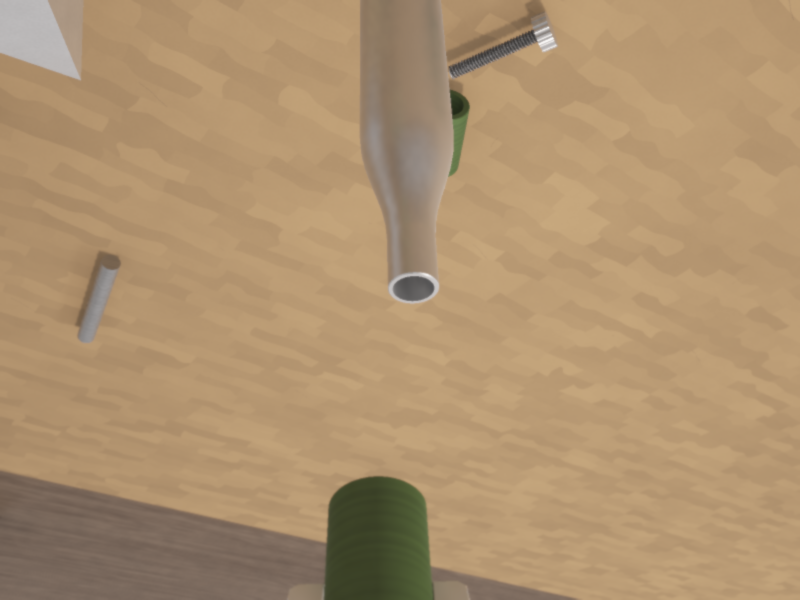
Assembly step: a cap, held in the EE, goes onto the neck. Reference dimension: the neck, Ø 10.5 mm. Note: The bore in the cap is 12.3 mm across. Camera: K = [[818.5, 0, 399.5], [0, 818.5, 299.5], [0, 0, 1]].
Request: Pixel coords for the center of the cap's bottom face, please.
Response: (377, 507)
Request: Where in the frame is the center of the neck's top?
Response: (413, 288)
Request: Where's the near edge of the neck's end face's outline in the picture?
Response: (413, 273)
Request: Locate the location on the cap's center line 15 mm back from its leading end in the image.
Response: (378, 585)
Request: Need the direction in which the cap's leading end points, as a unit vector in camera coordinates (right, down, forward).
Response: [-0.03, -0.60, 0.80]
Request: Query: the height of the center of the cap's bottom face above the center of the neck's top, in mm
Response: 46.5 mm
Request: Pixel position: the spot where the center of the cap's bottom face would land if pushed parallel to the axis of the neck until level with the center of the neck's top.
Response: (375, 289)
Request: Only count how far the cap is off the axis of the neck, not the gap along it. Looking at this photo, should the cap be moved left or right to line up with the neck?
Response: It should be moved right.
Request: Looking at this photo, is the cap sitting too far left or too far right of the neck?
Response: It's sitting too far left.
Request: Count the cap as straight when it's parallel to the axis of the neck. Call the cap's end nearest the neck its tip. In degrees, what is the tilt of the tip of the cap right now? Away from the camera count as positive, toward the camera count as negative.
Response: +17°
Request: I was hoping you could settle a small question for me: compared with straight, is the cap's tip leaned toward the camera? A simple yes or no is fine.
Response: No
